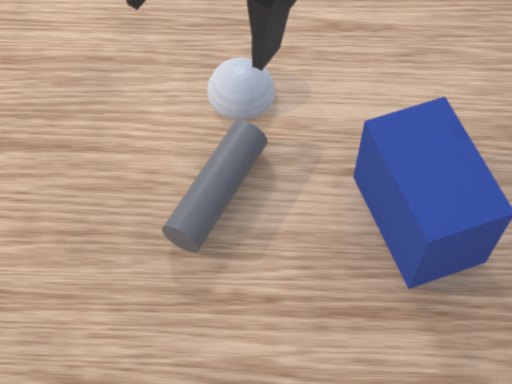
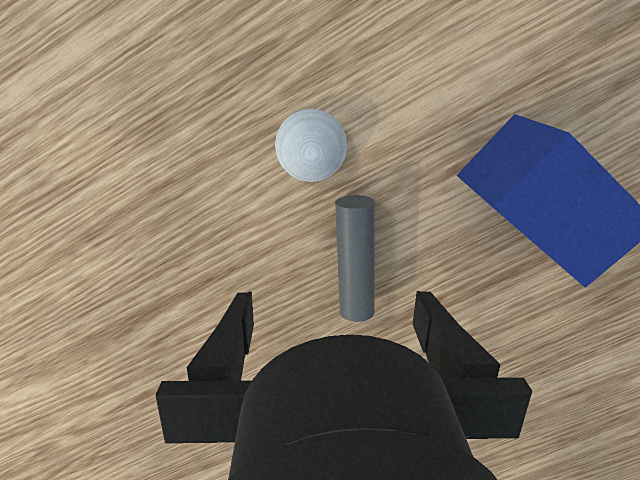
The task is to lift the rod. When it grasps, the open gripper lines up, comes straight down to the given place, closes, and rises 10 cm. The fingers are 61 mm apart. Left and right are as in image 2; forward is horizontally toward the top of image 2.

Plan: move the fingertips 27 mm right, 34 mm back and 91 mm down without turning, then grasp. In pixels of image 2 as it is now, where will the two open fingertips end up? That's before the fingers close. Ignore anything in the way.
(319, 270) and (419, 270)

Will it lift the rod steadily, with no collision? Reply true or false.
true

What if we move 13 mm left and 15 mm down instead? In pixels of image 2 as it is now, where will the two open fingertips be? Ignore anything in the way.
(224, 288) and (373, 288)

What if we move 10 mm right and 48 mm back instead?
(283, 404) and (426, 402)
